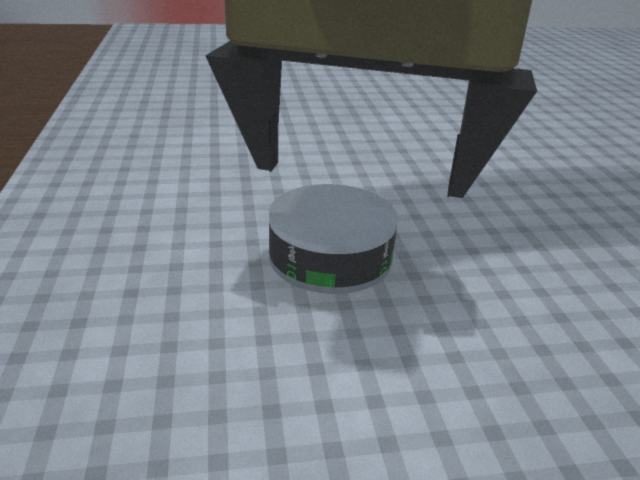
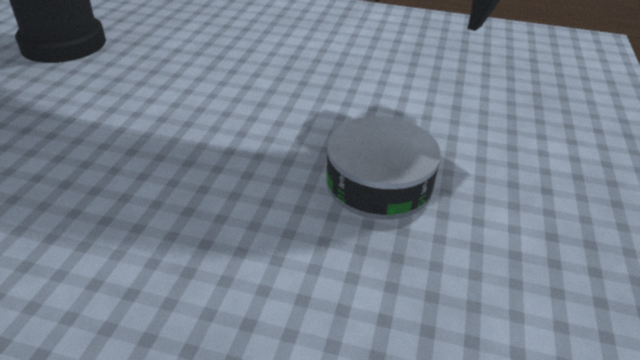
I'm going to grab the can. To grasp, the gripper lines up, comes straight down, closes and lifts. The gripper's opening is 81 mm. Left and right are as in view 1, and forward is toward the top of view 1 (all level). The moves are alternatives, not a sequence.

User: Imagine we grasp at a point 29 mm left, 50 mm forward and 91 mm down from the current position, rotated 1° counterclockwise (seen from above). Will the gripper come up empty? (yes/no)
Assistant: yes

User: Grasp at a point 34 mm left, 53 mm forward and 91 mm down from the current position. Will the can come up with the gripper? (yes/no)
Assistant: no

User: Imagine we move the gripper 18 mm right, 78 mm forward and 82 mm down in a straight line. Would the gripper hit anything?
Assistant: Yes

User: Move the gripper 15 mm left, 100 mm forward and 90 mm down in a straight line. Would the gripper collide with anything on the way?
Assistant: Yes.

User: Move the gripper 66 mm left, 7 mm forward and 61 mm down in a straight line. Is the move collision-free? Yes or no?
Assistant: Yes

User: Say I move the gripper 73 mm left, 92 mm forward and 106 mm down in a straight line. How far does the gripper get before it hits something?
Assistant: About 104 mm
